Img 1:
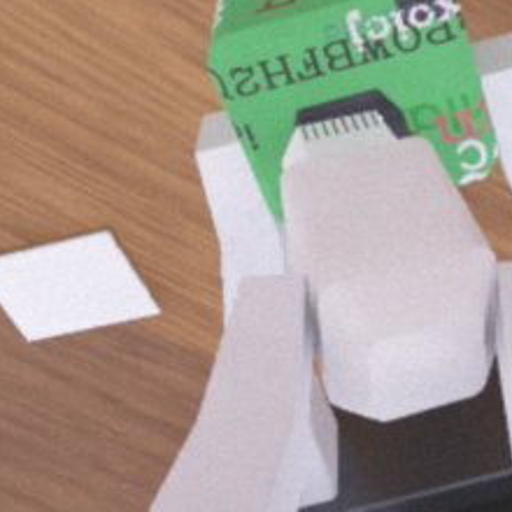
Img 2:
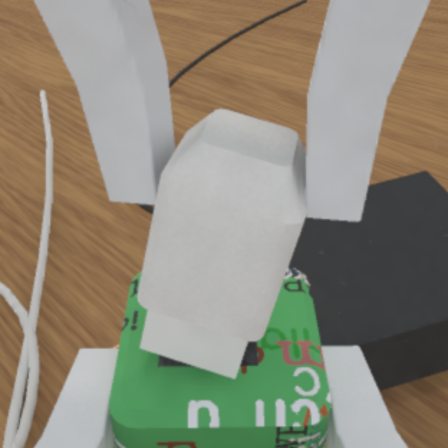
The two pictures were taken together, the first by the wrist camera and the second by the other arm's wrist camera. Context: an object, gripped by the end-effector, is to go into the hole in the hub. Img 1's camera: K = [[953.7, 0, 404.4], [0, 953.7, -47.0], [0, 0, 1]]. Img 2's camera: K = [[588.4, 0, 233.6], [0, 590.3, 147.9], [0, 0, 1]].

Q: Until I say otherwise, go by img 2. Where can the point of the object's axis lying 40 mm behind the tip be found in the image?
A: (250, 137)
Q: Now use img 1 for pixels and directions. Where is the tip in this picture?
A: (339, 154)
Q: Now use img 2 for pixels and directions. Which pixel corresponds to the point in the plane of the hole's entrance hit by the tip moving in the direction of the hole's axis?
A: (196, 344)
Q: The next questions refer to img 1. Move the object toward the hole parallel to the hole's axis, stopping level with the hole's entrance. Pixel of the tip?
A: (339, 146)
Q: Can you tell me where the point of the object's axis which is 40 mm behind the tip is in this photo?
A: (427, 366)
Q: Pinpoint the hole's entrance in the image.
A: (349, 133)
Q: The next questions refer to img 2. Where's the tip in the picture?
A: (196, 336)
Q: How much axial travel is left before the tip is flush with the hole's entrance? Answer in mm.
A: 1.8 mm
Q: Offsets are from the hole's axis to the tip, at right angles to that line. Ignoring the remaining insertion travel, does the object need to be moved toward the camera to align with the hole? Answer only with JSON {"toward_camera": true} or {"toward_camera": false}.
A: {"toward_camera": false}
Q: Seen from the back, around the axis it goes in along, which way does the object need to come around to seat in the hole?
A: Counterclockwise
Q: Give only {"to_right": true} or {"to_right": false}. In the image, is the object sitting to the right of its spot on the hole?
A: {"to_right": false}
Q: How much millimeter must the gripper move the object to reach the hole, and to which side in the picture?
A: 2.2 mm to the right
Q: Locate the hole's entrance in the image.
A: (208, 336)
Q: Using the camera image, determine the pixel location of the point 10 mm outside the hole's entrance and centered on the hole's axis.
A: (208, 294)
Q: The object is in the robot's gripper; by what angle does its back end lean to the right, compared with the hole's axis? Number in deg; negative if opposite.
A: 12
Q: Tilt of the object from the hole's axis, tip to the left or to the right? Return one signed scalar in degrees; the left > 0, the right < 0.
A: 12
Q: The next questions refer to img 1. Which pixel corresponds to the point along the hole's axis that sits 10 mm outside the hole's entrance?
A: (352, 179)
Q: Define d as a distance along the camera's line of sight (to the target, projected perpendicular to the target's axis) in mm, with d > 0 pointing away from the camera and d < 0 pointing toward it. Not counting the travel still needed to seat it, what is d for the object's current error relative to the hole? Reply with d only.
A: 2.2
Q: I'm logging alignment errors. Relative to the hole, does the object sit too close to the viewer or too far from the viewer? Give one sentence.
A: It sits too far from the viewer.
